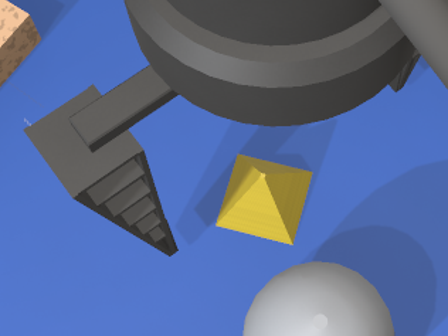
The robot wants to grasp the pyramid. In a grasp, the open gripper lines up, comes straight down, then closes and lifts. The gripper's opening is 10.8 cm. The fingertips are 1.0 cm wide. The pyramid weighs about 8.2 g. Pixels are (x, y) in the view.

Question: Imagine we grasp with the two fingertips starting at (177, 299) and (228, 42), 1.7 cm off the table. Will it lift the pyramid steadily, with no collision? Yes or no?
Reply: No
